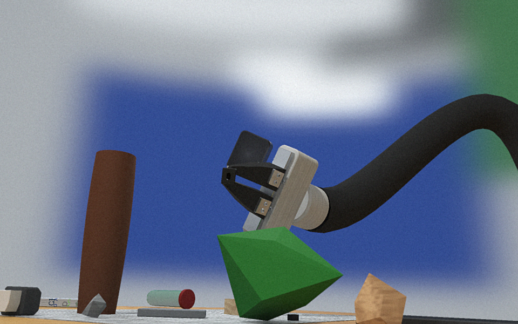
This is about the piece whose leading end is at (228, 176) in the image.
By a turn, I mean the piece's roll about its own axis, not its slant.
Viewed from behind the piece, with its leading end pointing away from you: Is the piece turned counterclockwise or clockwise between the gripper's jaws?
Clockwise

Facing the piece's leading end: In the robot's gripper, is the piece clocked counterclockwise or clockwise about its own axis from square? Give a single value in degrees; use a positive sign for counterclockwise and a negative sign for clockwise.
18

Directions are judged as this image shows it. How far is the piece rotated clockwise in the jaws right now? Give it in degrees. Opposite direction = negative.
-18

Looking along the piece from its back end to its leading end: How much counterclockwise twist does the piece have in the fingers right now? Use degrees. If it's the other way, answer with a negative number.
-18
